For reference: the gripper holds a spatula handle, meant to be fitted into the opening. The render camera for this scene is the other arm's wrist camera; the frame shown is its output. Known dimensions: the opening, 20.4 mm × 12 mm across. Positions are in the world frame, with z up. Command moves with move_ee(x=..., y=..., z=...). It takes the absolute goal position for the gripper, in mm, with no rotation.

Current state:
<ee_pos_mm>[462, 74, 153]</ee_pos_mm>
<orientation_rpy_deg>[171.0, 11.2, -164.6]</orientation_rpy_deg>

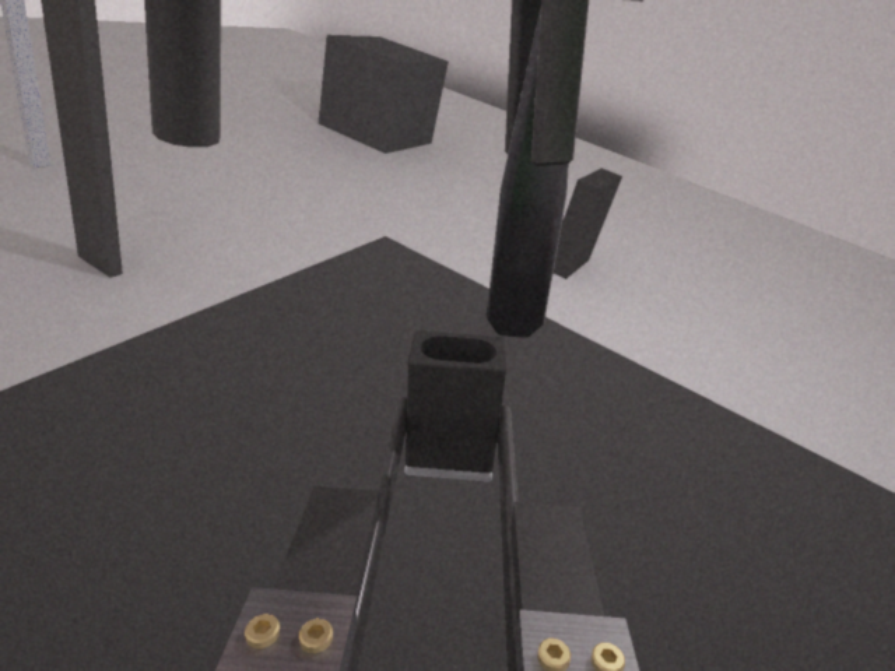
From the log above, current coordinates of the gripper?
[462, 74, 153]
